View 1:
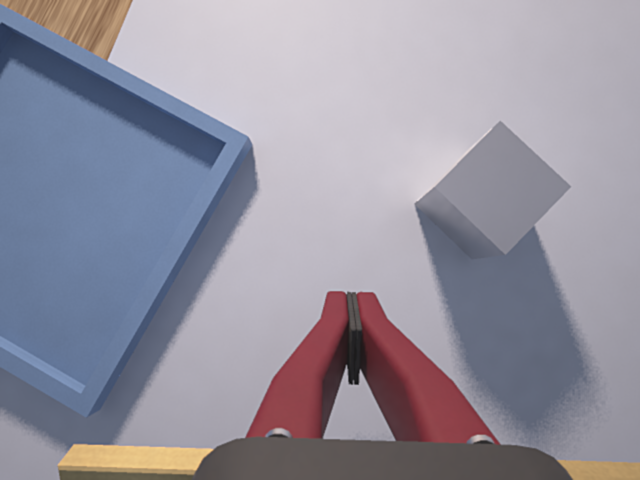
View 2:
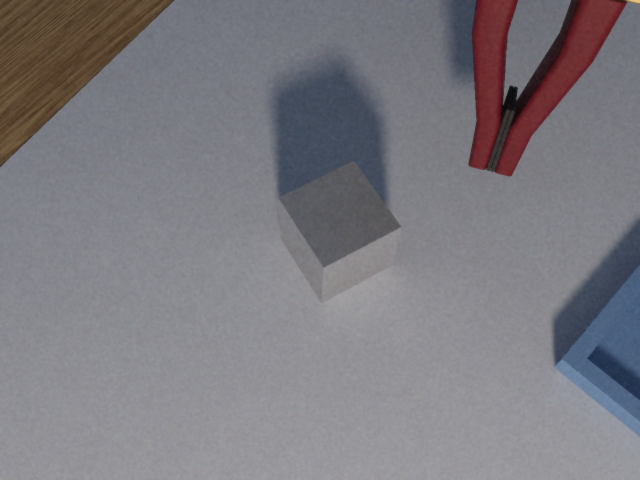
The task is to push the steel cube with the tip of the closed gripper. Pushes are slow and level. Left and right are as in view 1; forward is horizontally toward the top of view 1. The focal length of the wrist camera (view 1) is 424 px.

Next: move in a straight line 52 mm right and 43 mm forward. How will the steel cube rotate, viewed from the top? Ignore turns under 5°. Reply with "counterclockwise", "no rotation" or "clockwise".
no rotation

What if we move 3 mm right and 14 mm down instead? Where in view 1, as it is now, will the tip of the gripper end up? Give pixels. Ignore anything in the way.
(355, 312)

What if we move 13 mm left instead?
(315, 314)
